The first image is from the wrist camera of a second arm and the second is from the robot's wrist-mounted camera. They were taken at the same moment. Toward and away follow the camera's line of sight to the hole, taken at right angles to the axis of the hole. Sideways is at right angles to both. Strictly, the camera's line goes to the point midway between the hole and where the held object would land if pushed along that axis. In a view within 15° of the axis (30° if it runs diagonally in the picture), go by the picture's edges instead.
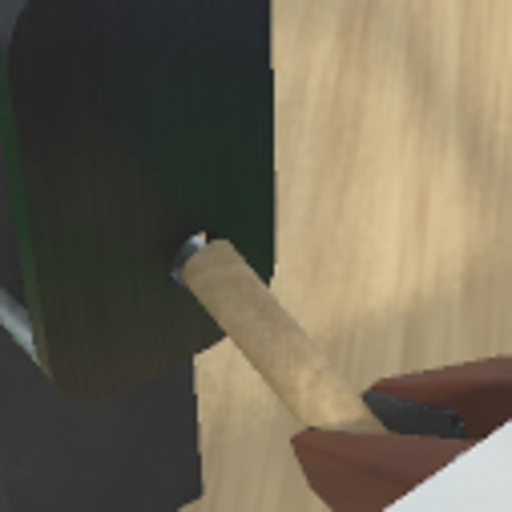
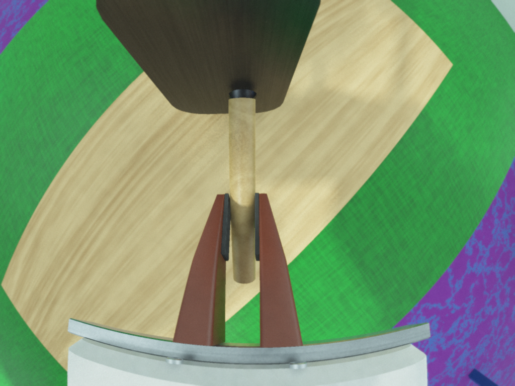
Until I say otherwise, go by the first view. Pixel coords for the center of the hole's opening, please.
(198, 260)
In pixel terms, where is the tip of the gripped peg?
(205, 261)
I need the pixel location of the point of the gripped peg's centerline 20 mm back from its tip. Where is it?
(274, 344)
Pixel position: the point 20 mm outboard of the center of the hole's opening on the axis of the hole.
(267, 323)
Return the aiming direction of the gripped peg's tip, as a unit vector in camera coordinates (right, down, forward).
[-0.58, -0.63, 0.51]
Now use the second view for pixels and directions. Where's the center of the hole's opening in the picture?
(242, 95)
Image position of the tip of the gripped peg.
(242, 99)
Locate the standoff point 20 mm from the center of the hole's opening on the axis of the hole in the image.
(242, 143)
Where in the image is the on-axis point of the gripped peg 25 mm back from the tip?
(242, 163)
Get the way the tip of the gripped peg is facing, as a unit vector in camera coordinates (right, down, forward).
[0.00, -0.97, -0.24]
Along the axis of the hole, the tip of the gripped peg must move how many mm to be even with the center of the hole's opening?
2.7 mm
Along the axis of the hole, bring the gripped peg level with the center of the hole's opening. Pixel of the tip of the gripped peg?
(242, 93)
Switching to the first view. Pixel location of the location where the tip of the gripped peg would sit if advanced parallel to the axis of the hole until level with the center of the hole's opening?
(196, 252)
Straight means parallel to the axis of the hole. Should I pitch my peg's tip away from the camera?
Yes.
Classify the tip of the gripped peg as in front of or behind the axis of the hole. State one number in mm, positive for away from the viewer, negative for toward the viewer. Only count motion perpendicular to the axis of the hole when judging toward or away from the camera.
-1.7
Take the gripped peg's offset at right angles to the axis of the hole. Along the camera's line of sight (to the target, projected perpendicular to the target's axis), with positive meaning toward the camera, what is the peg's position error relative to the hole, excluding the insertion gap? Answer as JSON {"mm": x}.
{"mm": 1.7}
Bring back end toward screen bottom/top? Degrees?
Toward screen top, 8°
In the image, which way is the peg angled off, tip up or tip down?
Tip up
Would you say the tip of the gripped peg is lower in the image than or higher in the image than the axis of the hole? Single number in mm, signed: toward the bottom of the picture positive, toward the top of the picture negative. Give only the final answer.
-0.9
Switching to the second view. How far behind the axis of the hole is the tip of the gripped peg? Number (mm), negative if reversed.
-1.9
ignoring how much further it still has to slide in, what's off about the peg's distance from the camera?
it's too close
